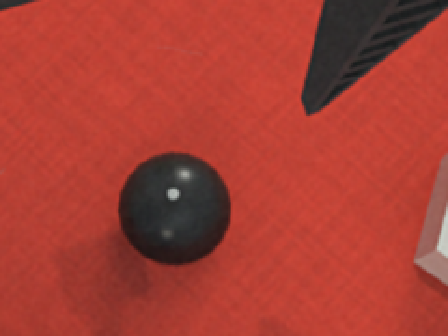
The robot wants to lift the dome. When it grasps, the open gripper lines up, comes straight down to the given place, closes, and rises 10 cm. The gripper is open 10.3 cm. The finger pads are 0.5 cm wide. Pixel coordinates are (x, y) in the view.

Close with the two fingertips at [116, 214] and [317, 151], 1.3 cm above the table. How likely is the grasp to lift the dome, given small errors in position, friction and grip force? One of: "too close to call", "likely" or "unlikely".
too close to call
